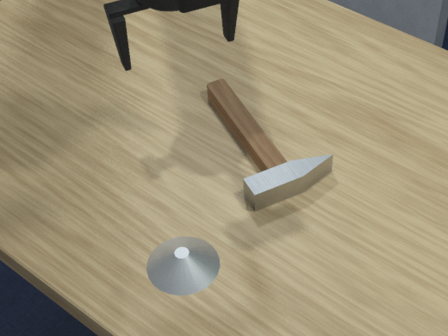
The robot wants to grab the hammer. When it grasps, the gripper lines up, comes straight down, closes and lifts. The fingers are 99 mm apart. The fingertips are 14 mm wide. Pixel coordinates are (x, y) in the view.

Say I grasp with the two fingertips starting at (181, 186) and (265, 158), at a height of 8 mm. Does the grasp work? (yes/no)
no
